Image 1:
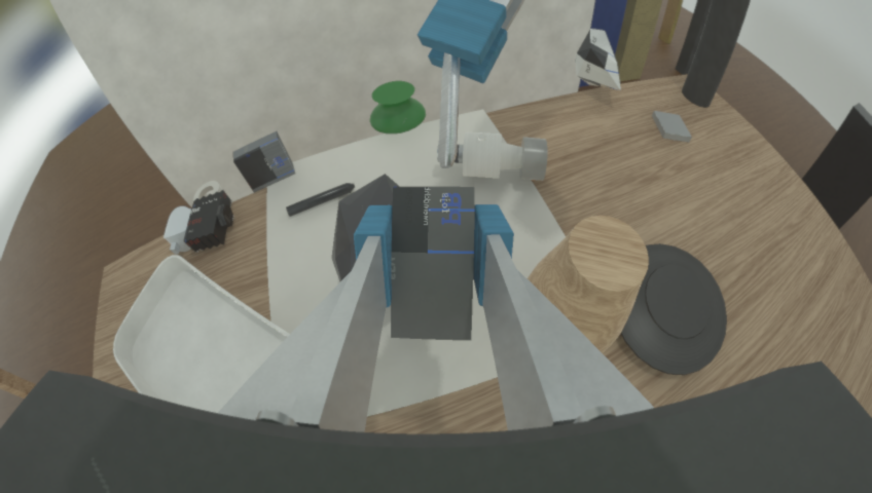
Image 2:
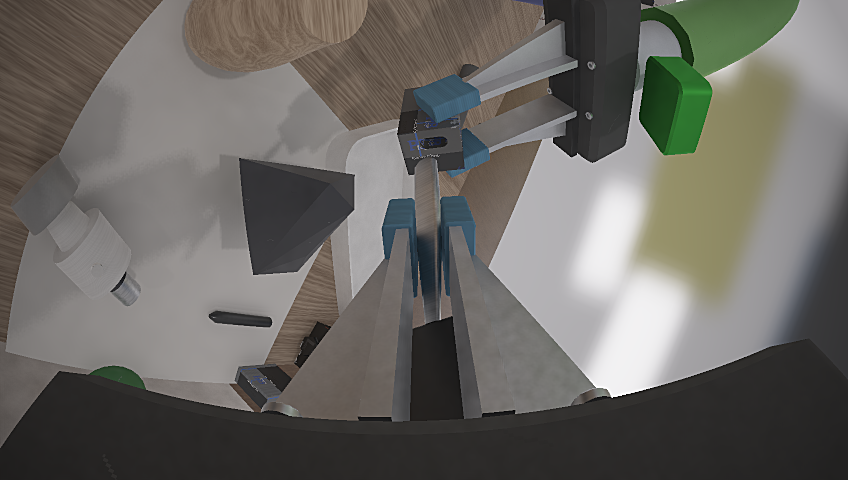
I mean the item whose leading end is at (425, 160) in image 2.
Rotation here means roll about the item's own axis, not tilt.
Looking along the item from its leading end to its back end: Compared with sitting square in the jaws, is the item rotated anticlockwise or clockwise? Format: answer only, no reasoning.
Clockwise
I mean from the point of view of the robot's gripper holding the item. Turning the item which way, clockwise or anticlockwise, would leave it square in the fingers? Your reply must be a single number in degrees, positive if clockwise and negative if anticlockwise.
+31
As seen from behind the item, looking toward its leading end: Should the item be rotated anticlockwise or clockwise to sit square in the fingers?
Clockwise
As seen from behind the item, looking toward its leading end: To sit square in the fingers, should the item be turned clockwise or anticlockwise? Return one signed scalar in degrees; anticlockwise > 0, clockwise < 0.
-31
